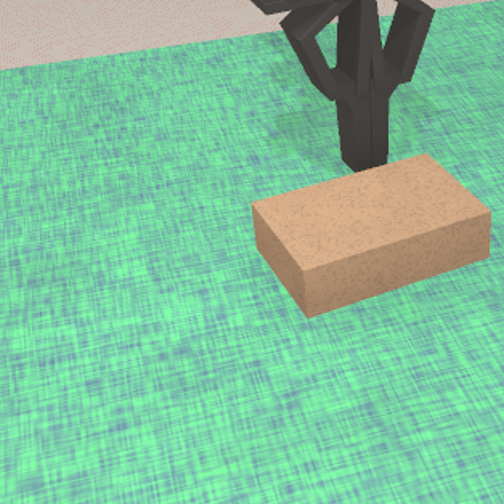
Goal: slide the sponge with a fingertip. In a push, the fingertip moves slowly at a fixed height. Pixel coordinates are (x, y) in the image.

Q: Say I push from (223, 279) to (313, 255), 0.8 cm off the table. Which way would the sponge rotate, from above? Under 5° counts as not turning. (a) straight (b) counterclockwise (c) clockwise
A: a
